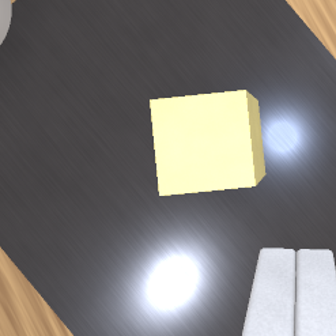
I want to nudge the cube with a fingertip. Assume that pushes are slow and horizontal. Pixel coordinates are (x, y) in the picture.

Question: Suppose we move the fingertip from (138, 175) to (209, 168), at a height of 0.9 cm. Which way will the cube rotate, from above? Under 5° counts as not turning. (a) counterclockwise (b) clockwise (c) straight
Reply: a
